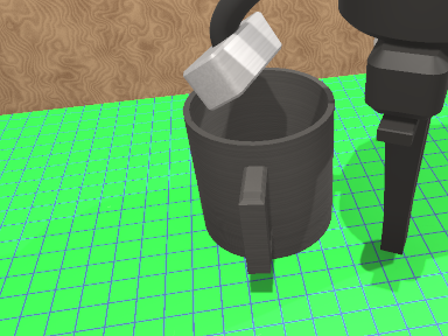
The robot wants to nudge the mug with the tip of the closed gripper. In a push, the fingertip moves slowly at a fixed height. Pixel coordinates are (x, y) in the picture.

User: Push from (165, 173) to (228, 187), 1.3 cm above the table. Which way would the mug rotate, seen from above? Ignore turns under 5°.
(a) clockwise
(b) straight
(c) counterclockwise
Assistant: b
